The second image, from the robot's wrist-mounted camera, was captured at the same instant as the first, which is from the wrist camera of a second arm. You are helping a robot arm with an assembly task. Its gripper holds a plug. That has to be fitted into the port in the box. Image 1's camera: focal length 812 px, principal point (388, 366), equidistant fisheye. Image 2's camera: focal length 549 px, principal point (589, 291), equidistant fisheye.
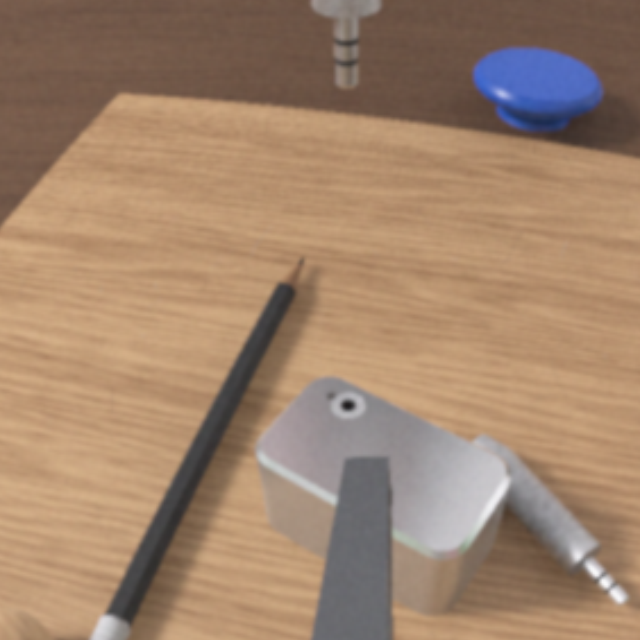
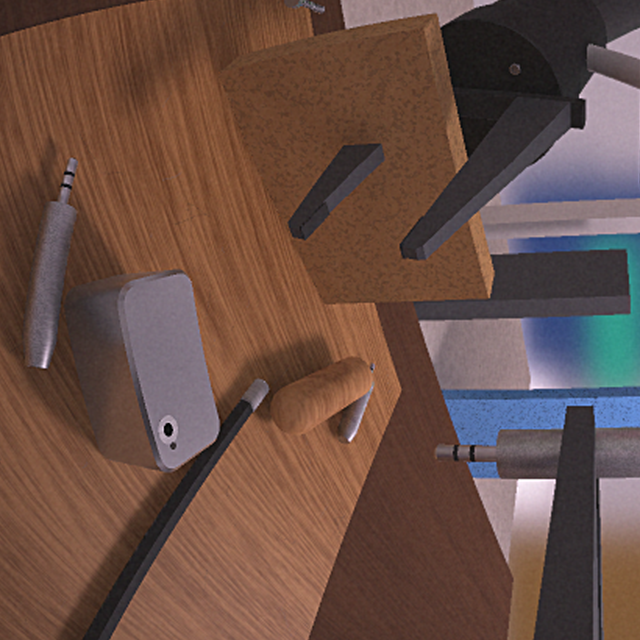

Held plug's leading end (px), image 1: (346, 85)
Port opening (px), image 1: (348, 405)
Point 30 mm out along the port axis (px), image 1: (347, 308)
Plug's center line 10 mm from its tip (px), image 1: (346, 28)
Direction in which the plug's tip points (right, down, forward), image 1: [-0.03, 0.68, 0.74]
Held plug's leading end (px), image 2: (436, 452)
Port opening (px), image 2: (168, 429)
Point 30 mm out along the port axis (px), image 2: (249, 439)
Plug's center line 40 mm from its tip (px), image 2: (629, 452)
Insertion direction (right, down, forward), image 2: [-1.00, 0.04, 0.05]
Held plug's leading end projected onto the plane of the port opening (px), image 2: (168, 429)
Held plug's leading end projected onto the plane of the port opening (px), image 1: (348, 405)
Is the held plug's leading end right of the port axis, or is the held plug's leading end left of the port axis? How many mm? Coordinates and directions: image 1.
Right, 0.1 mm
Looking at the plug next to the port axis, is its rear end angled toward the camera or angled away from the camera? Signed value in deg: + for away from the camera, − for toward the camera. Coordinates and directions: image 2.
0
